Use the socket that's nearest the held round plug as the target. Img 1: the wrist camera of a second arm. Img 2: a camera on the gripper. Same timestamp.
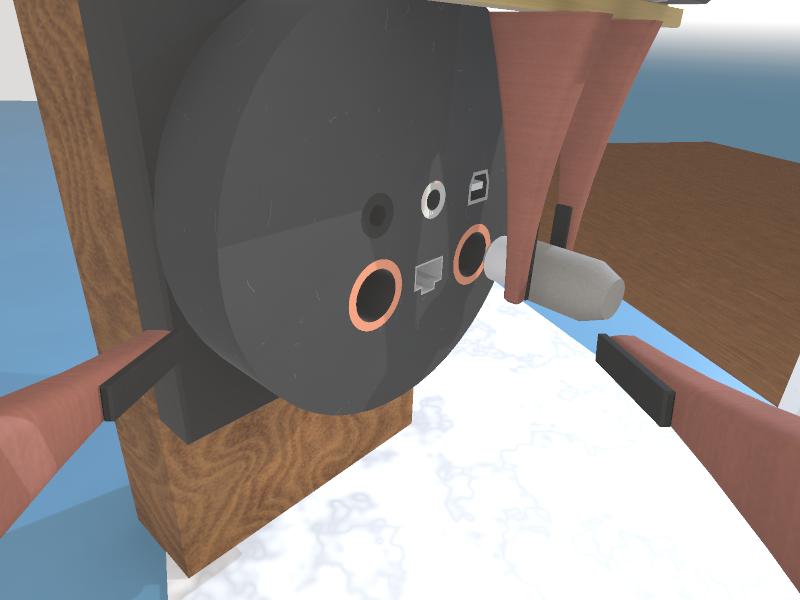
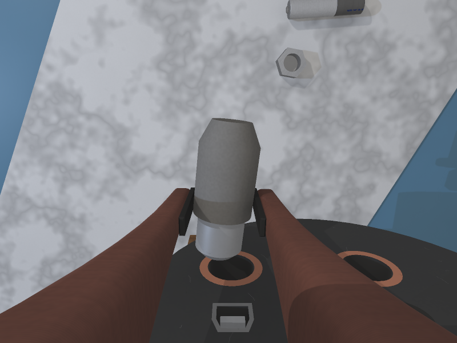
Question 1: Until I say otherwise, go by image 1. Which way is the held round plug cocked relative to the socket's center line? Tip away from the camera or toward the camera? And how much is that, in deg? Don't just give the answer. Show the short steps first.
Tip at [493, 256]
30 mm back along its center line: [573, 284]
If it were straight, that would be at [577, 282]
The difference has a component of 3.3 px toward the camera
At about 1.21 px/mm, that's 3.3 / 1.21 = 2.7 mm
Its rear end leans asin(2.7 / 30) = 5° that way, so its tip points away from the camera
So: away, 5°

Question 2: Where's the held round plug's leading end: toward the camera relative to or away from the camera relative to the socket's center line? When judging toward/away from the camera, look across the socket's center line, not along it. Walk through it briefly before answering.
Image 1: tip at [493, 256], socket at [472, 254]
Image 2: tip at [217, 251], socket at [231, 266]
Let g be the gap along the axis, d the offset away from image 1's camera, and s the offset downward in image 1
s ≈ -1.7 mm
In image 1 it looks 6.7 mm out along the axis: 0.86 g + 0.51 d = 6.7
In image 2 it looks -4.5 mm across the axis (right is positive): -0.92 d + 0.38 s = -4.5
Solving: g = 5.3 mm, d = 4.2 mm
So: away

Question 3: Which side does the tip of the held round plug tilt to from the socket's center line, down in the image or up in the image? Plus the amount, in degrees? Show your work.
Tip at [493, 256]
30 mm back along its center line: [573, 284]
If it were straight, that would be at [577, 282]
The difference has a component of 3.4 px down in the image
At about 3.38 px/mm, that's 3.4 / 3.38 = 1.0 mm
Its rear end leans asin(1.0 / 30) = 2° that way, so its tip points up in the image
So: up, 2°

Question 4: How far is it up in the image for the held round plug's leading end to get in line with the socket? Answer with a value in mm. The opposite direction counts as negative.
-1.7

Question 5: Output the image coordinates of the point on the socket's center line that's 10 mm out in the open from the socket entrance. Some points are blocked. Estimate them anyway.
[497, 263]

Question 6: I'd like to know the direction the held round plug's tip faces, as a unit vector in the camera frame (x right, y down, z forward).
[-0.67, -0.34, 0.66]

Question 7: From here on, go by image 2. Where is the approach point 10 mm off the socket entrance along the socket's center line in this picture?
[231, 239]

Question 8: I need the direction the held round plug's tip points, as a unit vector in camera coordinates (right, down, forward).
[-0.11, 0.96, 0.25]

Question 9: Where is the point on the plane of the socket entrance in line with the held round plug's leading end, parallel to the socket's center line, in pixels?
[217, 266]

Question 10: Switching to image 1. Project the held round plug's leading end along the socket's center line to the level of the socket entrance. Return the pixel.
[480, 251]

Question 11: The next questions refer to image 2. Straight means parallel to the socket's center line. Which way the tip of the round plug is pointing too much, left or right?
It points too much to the left.

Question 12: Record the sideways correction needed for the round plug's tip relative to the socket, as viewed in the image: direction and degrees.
Right, 6°

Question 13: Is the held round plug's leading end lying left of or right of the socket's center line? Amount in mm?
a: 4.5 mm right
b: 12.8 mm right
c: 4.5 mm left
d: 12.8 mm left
c

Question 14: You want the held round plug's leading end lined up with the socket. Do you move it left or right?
right
